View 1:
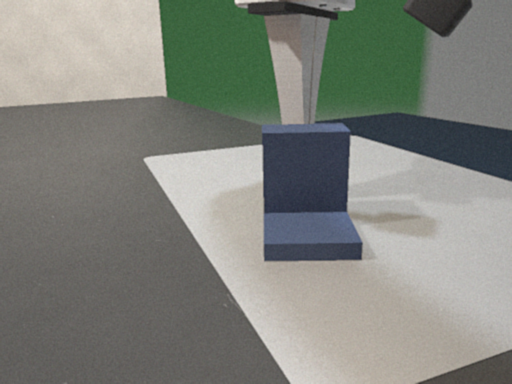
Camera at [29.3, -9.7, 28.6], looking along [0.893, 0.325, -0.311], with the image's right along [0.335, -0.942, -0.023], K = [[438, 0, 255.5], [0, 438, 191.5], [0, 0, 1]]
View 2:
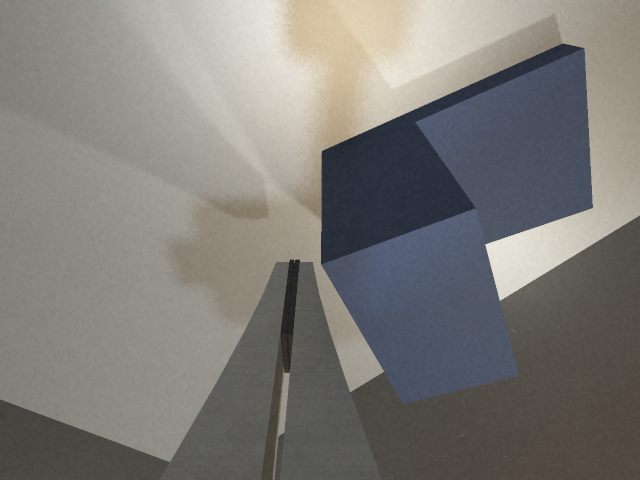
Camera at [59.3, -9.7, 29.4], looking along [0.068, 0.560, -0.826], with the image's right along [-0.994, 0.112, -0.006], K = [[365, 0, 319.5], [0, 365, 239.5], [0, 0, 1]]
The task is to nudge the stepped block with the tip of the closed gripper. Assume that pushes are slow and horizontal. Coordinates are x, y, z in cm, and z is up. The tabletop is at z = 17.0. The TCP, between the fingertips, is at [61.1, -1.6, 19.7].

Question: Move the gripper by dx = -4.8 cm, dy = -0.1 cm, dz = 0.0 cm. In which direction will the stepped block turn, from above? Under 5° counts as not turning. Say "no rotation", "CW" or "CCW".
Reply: CCW

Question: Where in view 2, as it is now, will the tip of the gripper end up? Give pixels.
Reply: [435, 263]

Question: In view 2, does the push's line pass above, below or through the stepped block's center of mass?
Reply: Below it
